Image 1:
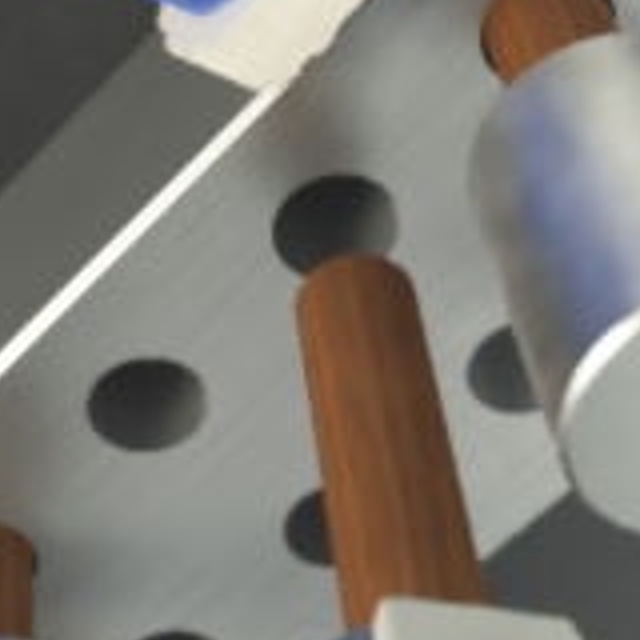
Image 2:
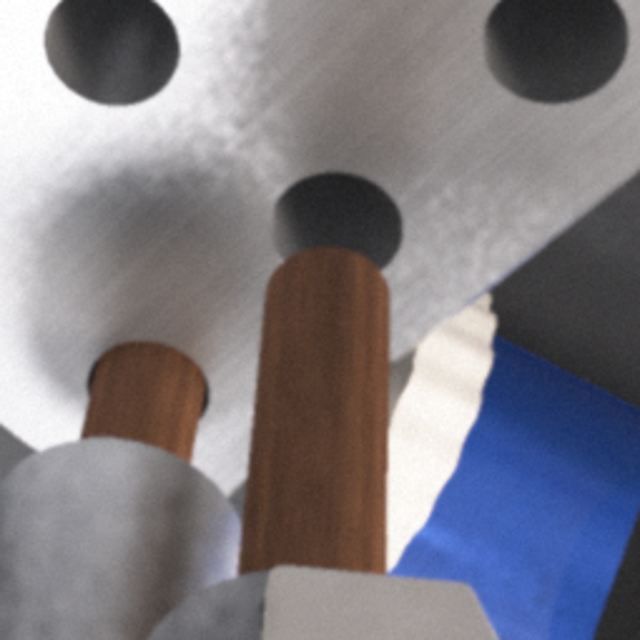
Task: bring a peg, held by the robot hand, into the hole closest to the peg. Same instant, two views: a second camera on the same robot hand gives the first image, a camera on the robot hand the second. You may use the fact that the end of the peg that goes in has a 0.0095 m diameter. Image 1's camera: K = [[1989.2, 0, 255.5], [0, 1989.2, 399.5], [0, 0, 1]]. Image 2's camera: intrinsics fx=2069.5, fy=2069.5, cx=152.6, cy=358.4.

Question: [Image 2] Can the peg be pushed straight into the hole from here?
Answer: Yes. It's lined up and straight, so guide it straight in.
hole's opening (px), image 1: (336, 228)
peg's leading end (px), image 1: (355, 303)
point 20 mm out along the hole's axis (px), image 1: (375, 381)
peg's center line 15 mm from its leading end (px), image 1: (380, 430)
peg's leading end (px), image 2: (327, 299)
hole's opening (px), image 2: (336, 229)
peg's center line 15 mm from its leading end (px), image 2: (320, 420)
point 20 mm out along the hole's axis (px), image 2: (319, 382)
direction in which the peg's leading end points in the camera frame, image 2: [0.10, -0.58, 0.81]
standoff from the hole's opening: 1.00 cm
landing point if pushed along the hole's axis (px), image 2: (335, 227)
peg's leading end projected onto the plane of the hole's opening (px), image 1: (336, 230)
